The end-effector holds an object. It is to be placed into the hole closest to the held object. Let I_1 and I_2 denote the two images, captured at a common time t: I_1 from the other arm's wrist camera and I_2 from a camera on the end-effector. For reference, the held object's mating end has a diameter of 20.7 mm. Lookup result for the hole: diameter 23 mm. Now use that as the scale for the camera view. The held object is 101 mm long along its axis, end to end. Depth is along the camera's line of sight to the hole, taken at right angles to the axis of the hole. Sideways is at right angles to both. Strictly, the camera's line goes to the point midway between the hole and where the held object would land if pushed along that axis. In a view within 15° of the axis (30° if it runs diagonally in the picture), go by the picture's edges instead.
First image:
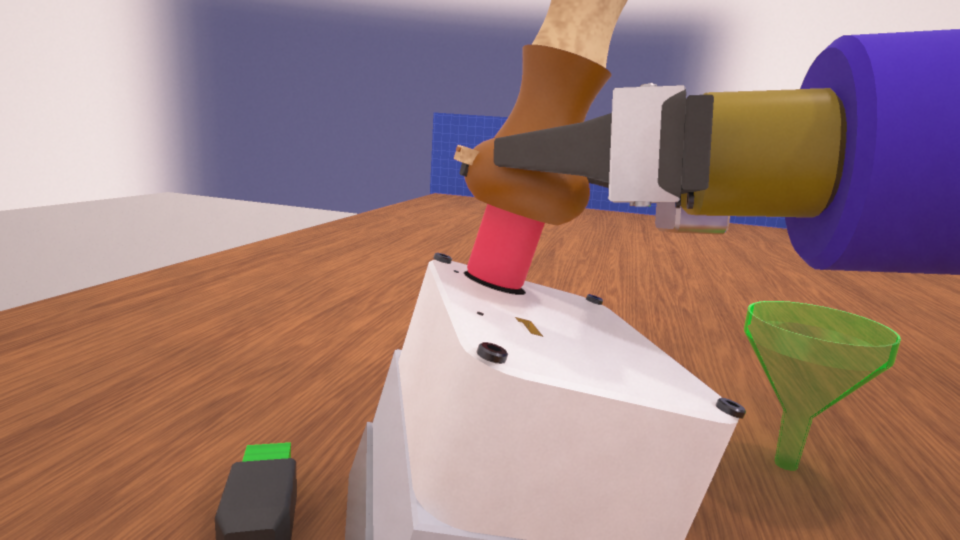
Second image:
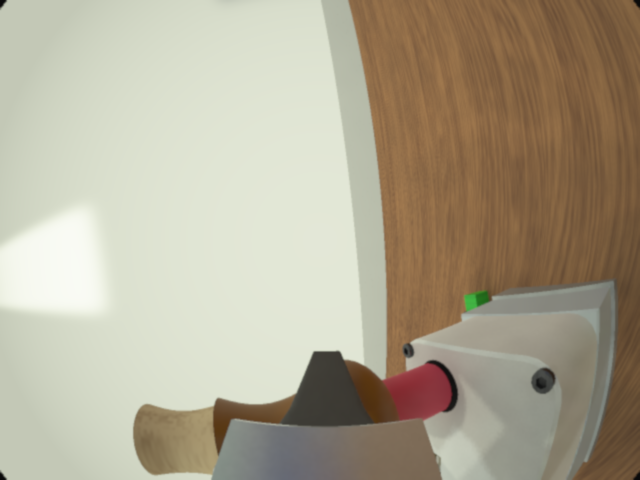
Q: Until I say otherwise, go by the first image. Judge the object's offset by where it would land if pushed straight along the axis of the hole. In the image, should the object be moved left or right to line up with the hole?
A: Right

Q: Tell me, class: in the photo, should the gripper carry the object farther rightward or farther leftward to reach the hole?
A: It should carry it farther rightward.
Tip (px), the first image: [494, 278]
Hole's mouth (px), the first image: [494, 282]
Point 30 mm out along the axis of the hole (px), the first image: [522, 200]
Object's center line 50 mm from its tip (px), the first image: [541, 137]
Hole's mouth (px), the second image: [437, 386]
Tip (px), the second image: [434, 387]
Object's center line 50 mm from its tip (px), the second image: [304, 430]
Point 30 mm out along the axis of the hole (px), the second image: [367, 415]
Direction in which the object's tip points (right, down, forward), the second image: [0.96, -0.09, 0.27]
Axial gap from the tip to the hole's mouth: 0.14 cm
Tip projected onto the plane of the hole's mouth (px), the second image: [436, 385]
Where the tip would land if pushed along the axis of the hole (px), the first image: [493, 281]

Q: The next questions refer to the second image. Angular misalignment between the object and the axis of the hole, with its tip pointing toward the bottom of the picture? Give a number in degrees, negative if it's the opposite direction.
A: 0

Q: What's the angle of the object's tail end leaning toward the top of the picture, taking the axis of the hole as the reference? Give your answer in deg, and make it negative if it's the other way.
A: 0
